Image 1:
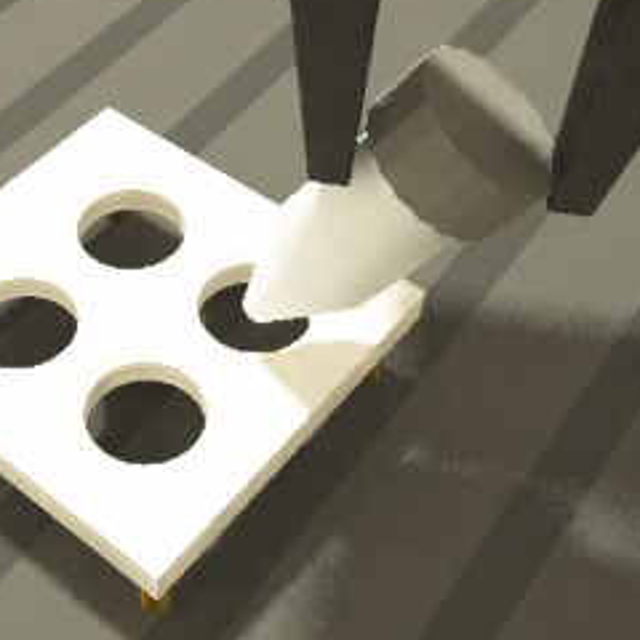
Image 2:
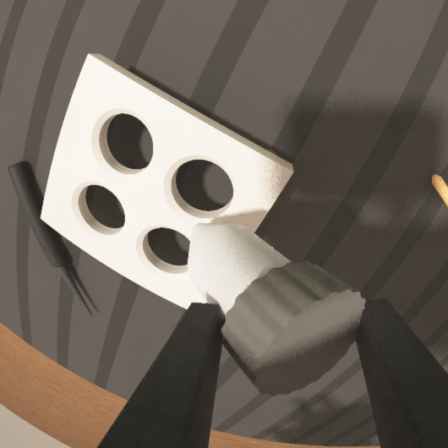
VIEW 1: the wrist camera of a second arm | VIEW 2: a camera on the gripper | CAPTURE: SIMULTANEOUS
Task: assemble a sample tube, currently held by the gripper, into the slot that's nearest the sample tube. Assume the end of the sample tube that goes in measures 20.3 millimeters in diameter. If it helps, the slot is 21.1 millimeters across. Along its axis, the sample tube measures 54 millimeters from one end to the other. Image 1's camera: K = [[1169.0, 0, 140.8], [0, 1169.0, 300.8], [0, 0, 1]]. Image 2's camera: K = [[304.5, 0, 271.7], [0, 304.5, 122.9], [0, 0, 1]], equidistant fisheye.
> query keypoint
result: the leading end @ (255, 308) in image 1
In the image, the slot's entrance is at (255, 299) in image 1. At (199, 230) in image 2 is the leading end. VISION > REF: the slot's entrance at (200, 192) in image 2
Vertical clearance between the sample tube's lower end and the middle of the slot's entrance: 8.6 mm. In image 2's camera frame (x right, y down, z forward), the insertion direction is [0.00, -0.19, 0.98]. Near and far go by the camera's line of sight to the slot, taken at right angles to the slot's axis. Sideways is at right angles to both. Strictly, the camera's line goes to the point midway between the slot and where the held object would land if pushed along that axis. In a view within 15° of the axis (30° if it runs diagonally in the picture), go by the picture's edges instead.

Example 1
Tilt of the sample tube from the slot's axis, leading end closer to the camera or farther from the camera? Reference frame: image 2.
farther
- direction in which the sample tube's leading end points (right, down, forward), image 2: [-0.55, -0.12, 0.83]
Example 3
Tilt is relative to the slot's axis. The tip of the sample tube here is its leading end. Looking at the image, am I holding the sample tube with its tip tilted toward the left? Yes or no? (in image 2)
Yes
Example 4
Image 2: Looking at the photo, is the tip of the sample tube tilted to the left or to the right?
To the left.
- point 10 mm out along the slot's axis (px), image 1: (258, 262)
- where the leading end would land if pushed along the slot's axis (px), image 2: (205, 217)
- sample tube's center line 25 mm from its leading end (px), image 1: (353, 231)
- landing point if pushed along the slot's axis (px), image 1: (253, 339)
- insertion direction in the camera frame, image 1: [0.02, 0.63, 0.77]
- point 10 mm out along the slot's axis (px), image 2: (192, 206)
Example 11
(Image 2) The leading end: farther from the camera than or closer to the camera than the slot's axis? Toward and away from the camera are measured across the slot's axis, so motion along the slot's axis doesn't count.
farther
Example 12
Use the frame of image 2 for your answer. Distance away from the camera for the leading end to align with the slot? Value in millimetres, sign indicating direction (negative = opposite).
-7.6
